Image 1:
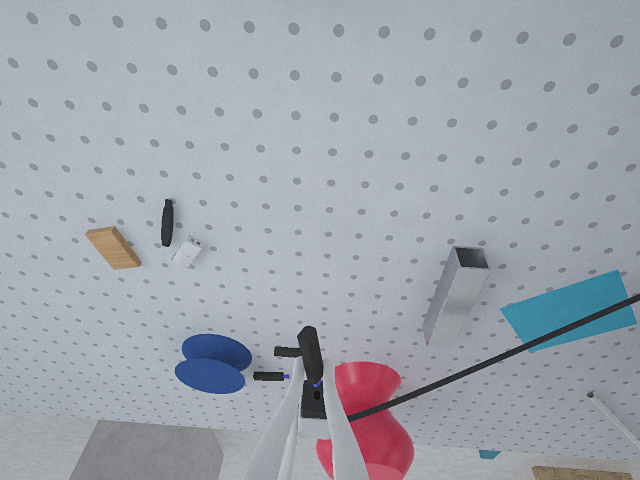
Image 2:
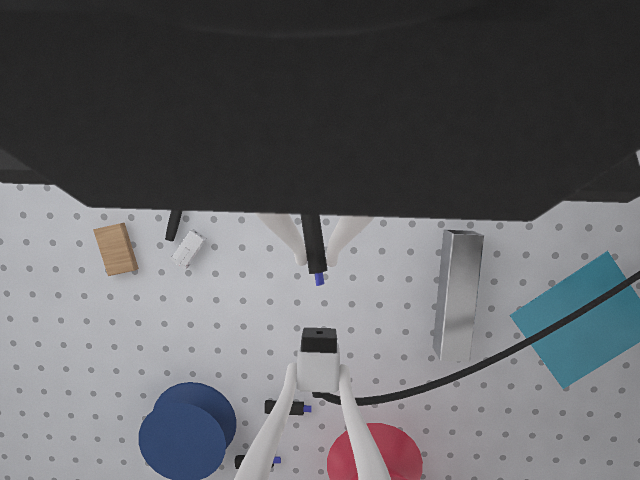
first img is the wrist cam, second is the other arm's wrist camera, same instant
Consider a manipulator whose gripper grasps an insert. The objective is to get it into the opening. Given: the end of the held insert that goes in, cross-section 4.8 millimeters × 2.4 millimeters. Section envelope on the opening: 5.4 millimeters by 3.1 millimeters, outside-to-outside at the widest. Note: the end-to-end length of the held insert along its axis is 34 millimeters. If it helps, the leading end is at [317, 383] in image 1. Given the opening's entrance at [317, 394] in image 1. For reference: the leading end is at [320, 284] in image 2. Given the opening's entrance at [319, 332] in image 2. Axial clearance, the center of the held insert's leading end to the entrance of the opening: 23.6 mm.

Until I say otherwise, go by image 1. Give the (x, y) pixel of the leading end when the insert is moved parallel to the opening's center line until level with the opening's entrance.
[315, 412]
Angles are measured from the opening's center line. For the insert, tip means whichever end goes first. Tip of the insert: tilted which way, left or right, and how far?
10° to the right
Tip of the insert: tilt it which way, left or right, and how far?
10° to the left
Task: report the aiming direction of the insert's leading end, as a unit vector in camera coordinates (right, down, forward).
[0.14, 0.84, 0.53]
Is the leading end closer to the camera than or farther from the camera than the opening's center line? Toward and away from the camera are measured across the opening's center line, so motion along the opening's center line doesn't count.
closer
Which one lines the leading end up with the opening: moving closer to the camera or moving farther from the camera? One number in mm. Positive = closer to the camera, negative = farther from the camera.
-10.2
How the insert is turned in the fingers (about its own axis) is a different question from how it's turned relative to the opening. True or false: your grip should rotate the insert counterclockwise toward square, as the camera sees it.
True
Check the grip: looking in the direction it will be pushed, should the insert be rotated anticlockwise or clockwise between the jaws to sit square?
It should be rotated anticlockwise between the jaws.
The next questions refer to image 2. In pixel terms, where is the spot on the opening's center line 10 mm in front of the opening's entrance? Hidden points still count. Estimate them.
[320, 311]
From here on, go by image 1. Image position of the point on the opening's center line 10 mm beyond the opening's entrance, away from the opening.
[318, 383]
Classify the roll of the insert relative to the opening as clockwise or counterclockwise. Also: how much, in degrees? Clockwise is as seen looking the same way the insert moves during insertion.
Hard to tell from this view: probably between 39 deg clockwise and 9 deg clockwise. I'd look again from closer, or from another side.
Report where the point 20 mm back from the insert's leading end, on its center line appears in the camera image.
[311, 355]
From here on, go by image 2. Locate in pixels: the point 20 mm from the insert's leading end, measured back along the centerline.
[313, 240]
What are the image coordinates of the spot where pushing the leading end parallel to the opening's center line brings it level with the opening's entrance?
[318, 338]
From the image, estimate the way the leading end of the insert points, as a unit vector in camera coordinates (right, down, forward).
[0.14, 0.99, 0.00]
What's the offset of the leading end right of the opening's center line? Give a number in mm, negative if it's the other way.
-0.4
